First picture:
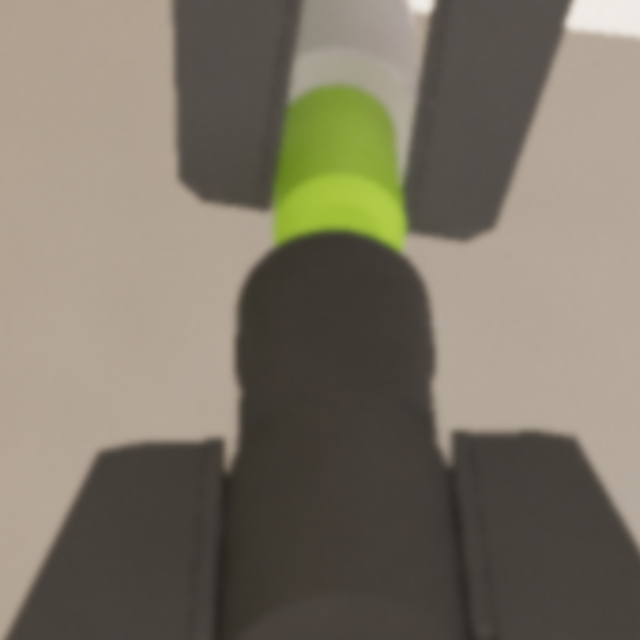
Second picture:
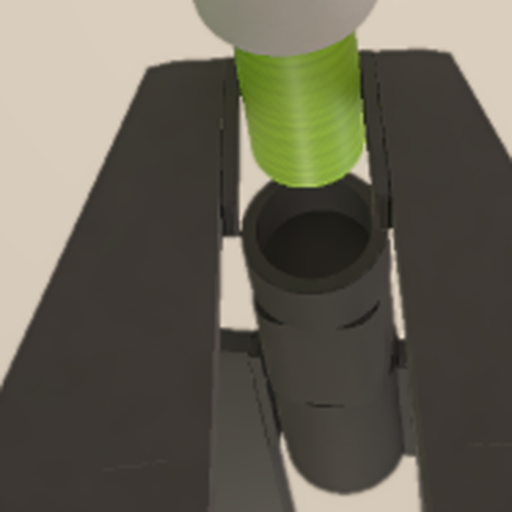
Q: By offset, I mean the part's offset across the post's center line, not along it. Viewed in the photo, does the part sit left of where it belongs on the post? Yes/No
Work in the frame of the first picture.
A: Yes
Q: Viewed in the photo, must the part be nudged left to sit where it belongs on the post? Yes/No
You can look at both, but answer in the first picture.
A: No
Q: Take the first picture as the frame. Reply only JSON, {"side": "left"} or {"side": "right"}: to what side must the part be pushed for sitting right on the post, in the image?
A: {"side": "right"}
